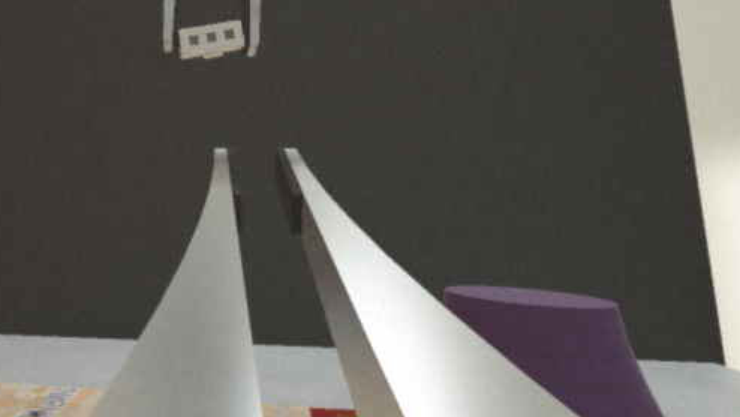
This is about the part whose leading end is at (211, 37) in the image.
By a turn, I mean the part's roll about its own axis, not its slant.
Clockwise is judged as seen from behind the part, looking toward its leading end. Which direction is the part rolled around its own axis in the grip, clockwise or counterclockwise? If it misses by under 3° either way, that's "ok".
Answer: clockwise
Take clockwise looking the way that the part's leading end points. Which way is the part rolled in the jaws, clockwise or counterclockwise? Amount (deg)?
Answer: 12.5° clockwise
